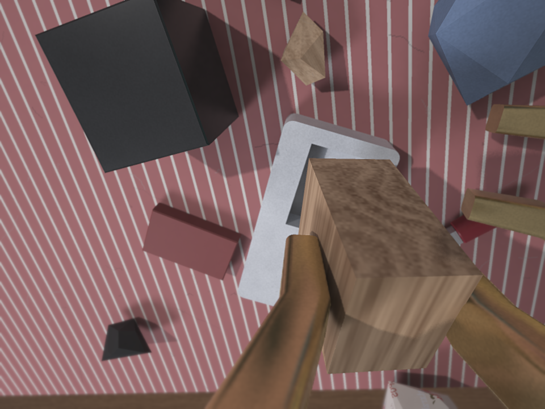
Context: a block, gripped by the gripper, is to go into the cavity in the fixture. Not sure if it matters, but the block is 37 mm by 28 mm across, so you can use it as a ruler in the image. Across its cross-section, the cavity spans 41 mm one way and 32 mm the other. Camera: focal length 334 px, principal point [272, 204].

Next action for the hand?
Tilt the block's back end 8° left and 13° towards the camera, pivoting on its leading end. Roll it 11° clockwise, as seen from its back end. Move the block 2.8 mm left and 8.5 mm away from the camera. Then slide it straight in.

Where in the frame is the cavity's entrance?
[331, 195]

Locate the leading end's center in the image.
[340, 203]

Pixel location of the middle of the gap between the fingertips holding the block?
[367, 261]

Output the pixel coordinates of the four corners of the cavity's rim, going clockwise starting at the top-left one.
[311, 143], [383, 164], [349, 242], [285, 224]

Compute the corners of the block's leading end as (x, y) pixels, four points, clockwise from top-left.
[308, 158], [389, 159], [365, 241], [297, 242]

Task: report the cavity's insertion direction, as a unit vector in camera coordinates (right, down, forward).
[0.10, -0.42, 0.90]

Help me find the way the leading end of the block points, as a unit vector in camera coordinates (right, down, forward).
[-0.09, -0.58, 0.81]

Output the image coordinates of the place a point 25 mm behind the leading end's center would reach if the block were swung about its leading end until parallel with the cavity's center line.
[346, 238]

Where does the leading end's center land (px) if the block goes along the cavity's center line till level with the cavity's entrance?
[334, 177]

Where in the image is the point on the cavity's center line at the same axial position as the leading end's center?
[335, 225]
